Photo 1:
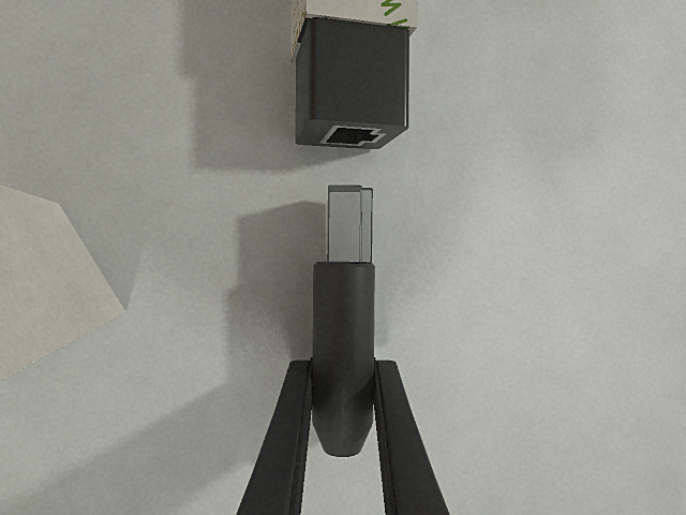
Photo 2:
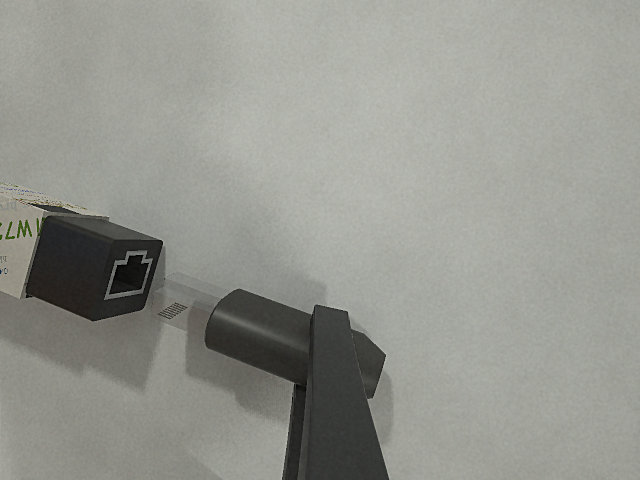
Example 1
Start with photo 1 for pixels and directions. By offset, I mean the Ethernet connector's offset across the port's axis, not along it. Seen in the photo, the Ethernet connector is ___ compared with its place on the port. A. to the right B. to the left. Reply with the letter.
B
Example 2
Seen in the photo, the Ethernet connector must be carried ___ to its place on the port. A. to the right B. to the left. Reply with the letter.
A
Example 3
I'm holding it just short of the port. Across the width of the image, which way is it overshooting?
To the left.
